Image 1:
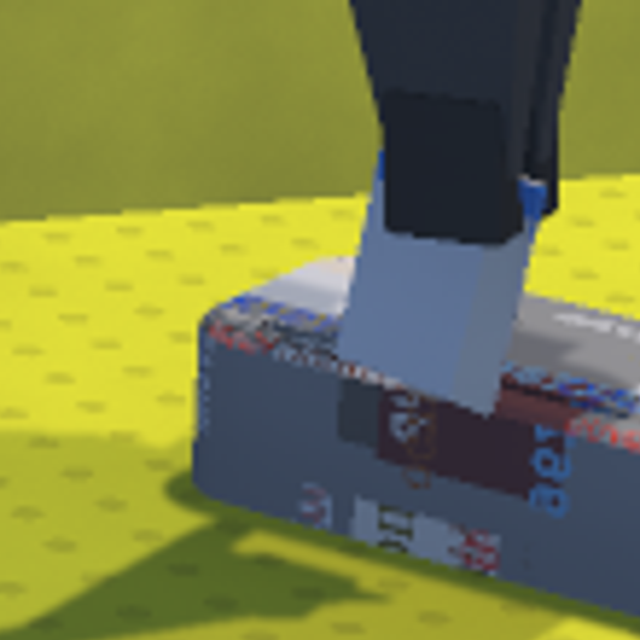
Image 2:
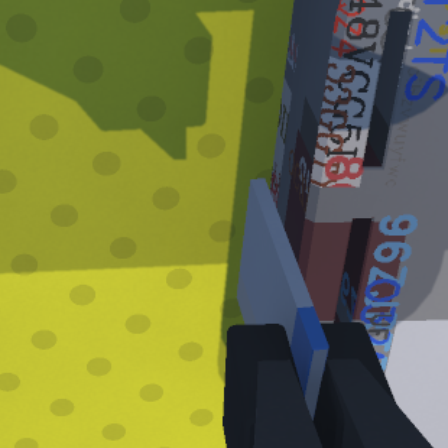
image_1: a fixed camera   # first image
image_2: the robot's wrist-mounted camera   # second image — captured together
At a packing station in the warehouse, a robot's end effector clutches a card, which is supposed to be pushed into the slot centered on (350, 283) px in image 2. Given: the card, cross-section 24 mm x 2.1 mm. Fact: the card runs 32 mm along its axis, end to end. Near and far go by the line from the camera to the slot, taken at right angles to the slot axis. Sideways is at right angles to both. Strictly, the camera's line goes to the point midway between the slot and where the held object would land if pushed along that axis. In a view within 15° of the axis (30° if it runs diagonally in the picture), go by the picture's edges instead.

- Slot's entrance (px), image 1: (549, 395)
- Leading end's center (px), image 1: (413, 384)
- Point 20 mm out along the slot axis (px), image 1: (561, 253)
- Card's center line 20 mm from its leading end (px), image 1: (445, 243)
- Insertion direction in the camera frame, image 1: [-0.07, 0.85, 0.51]
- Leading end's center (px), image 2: (249, 239)
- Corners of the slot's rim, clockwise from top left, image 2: (353, 219), (372, 219), (348, 343), (330, 343)
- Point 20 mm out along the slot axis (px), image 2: (386, 369)
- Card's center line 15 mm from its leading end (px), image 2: (274, 312)
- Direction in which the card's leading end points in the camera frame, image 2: [-0.14, -0.63, 0.76]
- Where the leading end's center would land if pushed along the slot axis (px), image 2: (245, 225)
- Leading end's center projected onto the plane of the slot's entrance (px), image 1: (411, 410)

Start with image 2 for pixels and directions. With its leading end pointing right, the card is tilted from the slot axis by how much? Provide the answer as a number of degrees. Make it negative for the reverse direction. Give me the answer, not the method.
-1

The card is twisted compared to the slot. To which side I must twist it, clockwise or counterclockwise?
Clockwise

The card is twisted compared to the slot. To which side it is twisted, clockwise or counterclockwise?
Counterclockwise

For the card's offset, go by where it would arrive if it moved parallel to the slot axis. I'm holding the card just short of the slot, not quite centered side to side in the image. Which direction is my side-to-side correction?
Rightward.

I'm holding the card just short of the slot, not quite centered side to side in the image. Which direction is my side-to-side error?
Leftward.

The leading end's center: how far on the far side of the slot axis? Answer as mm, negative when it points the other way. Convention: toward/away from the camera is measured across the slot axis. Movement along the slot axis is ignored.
-17.8

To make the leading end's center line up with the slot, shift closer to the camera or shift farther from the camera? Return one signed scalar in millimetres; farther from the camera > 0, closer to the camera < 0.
+17.8

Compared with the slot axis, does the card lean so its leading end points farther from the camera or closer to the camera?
Closer

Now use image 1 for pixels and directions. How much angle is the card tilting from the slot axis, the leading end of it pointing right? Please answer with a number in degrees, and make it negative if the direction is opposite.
-9

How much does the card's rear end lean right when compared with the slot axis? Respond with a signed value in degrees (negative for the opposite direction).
+9

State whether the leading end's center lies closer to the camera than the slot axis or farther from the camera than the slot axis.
Closer

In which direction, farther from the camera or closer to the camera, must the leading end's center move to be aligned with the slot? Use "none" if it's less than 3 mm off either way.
Farther
